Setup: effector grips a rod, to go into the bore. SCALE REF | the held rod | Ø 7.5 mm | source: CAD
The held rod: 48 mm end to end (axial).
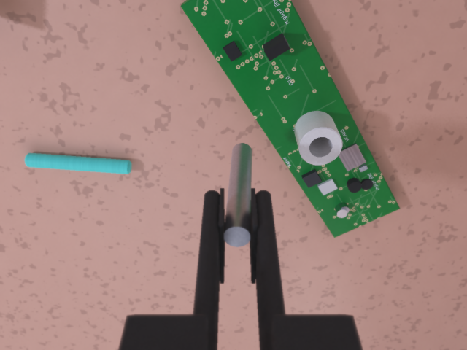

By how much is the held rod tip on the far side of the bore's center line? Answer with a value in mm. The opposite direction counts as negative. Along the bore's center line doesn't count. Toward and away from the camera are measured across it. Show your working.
Tip at (242, 151), bore at (320, 147)
Gap along the axis ≈ 4.9 mm
Pushed straight in, it lands at (241, 145)
Its miss has a component of 17.3 px nearer to the camera
Scale that way ≈ 2.28 px/mm
Offset = 17.3 / 2.28 = 7.6 mm
So: -7.6

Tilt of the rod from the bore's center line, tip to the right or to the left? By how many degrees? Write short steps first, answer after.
Tip at (242, 151)
30 mm back along its center line: (239, 199)
If it were straight, that would be at (243, 199)
The difference has a component of 4.3 px to the left
At about 3.18 px/mm, that's 4.3 / 3.18 = 1.4 mm
Its rear end leans asin(1.4 / 30) = 3° that way, so its tip points to the right
So: Right, 3 degrees

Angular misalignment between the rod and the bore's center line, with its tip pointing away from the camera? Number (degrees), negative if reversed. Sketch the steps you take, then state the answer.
If it were straight, the rod would be seen about 30° from end-on
It's seen about 30° from end-on
Its rear end leans 30 - 30 = 0°
So: 0

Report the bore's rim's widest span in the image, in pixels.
23 px

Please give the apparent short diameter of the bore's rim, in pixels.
19 px

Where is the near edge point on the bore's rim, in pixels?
(319, 137)

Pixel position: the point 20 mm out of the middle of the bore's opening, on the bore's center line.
(330, 175)

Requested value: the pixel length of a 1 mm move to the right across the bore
2.7

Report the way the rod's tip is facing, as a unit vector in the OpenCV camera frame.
[0.05, -0.55, 0.84]

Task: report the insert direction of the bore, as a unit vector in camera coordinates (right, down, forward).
[0.00, -0.55, 0.84]

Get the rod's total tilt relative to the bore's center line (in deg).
3 degrees
